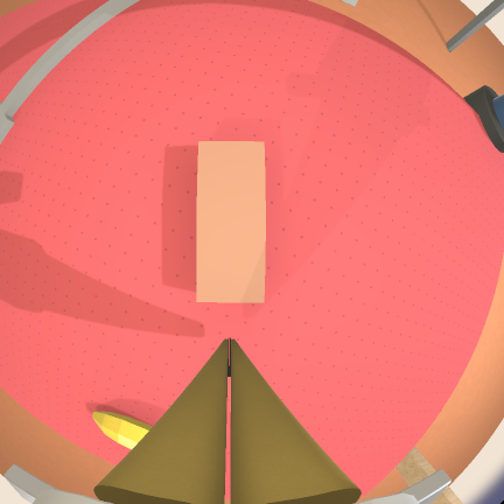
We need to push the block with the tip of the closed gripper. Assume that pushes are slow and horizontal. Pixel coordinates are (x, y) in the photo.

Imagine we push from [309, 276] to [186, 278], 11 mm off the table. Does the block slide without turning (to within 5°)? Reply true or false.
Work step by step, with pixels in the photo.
In the photo, it goes mostly left.
The center of mass is at [231, 221].
The push's line passes below the center of mass.
Pushing left, below the center of mass, turns it clockwise.
Answer: false
